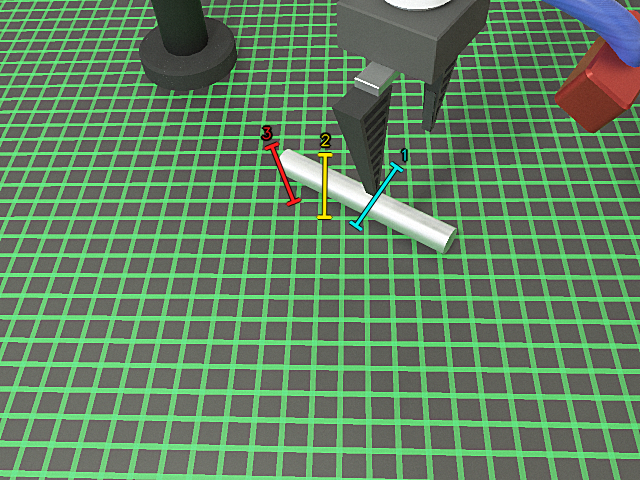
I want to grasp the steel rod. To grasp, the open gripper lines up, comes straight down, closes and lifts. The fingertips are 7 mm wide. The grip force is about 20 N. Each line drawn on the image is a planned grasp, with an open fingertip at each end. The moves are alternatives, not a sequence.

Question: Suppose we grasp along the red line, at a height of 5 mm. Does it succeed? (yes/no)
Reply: no

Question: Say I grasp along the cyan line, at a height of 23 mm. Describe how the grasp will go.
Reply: The fingers miss it, and close on air.
